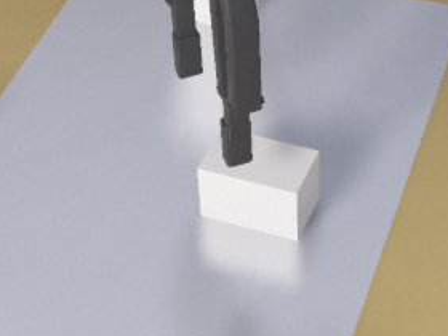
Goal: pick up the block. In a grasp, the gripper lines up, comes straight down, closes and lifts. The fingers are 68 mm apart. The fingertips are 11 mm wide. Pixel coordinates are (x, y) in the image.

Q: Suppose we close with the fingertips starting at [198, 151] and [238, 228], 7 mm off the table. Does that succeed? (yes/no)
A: no
